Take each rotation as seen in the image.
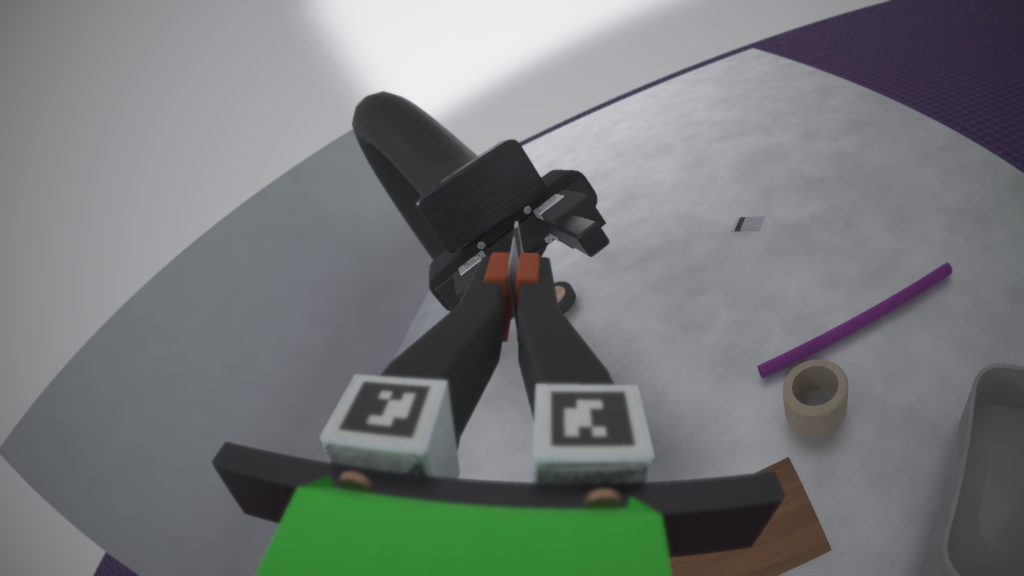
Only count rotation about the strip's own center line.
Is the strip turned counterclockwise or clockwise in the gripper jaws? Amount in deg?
Counterclockwise, 7°
